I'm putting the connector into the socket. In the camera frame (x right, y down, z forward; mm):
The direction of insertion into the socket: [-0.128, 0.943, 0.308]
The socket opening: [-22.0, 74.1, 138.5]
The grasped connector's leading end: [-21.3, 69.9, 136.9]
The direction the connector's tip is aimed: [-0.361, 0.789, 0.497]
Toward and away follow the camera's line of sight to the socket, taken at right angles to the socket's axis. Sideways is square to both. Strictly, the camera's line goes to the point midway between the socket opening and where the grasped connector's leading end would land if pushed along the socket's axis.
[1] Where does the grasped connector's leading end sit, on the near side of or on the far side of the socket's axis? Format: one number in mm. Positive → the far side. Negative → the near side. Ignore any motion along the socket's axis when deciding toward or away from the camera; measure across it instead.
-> -0.2
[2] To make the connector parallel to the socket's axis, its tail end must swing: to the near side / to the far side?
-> Far side
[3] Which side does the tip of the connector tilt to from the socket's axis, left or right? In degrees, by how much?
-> 13° left
